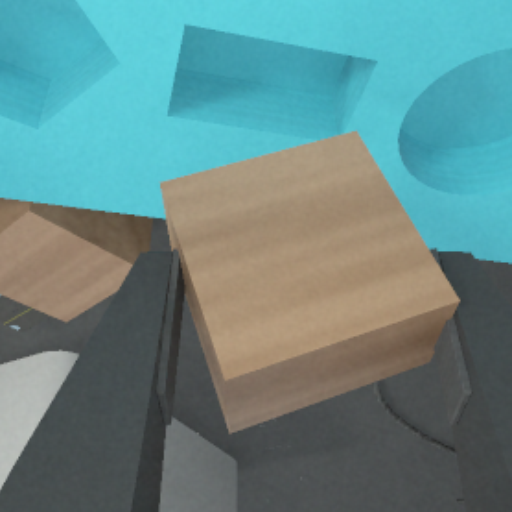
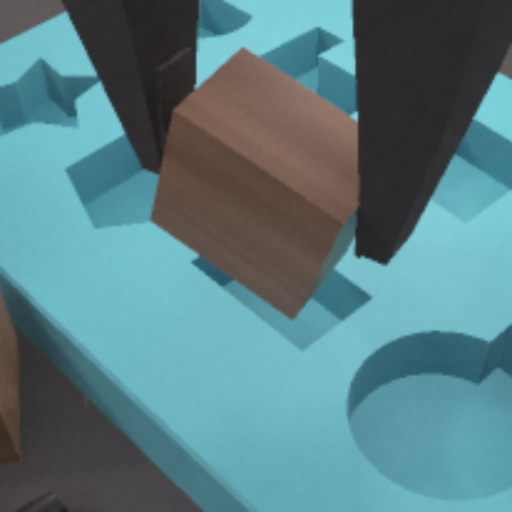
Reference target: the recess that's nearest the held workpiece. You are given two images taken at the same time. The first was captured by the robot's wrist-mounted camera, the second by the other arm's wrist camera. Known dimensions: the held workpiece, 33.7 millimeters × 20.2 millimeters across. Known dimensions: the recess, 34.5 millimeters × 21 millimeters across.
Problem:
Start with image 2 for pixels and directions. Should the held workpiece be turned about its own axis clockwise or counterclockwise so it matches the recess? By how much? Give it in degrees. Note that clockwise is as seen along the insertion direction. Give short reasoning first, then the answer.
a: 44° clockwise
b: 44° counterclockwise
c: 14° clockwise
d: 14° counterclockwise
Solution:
Across its leading end, its midline runs from (180, 188) to (320, 285)
Matched to the recess, that would run from (195, 177) to (307, 298)
So it's rolled about 14° counterclockwise
So: c
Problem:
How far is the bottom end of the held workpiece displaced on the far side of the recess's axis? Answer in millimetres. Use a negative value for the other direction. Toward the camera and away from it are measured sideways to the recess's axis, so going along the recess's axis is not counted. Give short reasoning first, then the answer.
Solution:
Image 2: leading end at (249, 236), recess at (280, 279)
Image 1: leading end at (261, 193), recess at (268, 89)
Let g be the gap along the axis, d the offset away from image 2's camera, and s the offset to the right in image 2
s ≈ -6.1 mm
In image 2 it looks 8.4 mm out along the axis: 0.68 g + 0.73 d + 0.02 s = 8.4
In image 1 it looks 17.8 mm out along the axis: 0.65 g - 0.66 d - 0.38 s = 17.8
Solving: g = 18.3 mm, d = -5.4 mm
So: -5.4
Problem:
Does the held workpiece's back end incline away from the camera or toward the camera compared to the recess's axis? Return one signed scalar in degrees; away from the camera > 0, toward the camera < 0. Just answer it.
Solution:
-13
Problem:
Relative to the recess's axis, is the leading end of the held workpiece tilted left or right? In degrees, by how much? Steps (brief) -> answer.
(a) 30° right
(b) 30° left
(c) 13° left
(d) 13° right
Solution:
Leading end at (249, 236)
30 mm back along its center line: (285, 142)
If it were straight, that would be at (245, 114)
The difference has a component of 39.5 px right
At about 5.87 px/mm, that's 39.5 / 5.87 = 6.7 mm
Its back end leans asin(6.7 / 30) = 13° that way, so its leading end points left
So: c
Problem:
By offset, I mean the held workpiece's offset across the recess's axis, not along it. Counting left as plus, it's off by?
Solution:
6.1 mm
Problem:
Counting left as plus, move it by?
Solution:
-6.1 mm
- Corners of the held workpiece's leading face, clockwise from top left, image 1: (159, 182), (356, 130), (343, 203), (172, 253)
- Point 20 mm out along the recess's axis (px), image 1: (274, 169)
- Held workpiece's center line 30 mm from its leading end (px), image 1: (329, 347)
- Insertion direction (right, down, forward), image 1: [-0.03, -0.74, 0.67]
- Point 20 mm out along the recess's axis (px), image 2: (280, 210)
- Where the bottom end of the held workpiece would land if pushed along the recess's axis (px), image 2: (252, 298)
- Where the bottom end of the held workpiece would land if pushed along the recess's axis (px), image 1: (257, 121)
